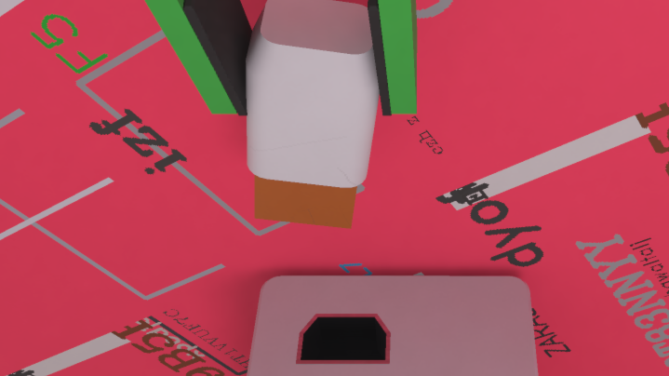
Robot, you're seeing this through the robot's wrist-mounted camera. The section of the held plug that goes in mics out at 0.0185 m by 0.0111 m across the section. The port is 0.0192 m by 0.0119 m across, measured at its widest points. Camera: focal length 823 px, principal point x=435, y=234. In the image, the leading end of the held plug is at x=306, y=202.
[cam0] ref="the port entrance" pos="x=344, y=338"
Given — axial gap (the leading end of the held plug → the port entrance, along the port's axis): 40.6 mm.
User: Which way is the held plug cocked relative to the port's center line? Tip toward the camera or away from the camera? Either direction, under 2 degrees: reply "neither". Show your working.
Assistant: Tip at x=306, y=202
30 mm back along its center line: x=314, y=89
If it were straight, that would be at x=286, y=83
The difference has a component of 7.2 px toward the camera
At about 3.79 px/mm, that's 7.2 / 3.79 = 1.9 mm
Its back end leans asin(1.9 / 30) = 4° that way, so its tip points away from the camera
Final answer: Away
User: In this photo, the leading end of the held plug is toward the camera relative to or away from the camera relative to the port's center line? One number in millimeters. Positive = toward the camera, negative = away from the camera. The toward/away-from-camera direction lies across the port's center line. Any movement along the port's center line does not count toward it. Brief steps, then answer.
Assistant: Tip at x=306, y=202, port at x=344, y=338
Gap along the axis ≈ 40.6 mm
Pushed straight in, it lands at x=325, y=318
Its miss has a component of 22.3 px away from the camera
Scale that way ≈ 3.56 px/mm
Offset = 22.3 / 3.56 = 6.3 mm
Final answer: -6.3
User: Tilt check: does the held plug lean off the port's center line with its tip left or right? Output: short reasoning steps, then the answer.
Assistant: Tip at x=306, y=202
30 mm back along its center line: x=314, y=89
If it were straight, that would be at x=286, y=83
The difference has a component of 26.7 px right
At about 5.95 px/mm, that's 26.7 / 5.95 = 4.5 mm
Its back end leans asin(4.5 / 30) = 9° that way, so its tip points left
Final answer: Left
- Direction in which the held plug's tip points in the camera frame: [-0.17, 0.61, 0.77]
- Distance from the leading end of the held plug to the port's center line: 7.3 mm
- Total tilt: 9 degrees
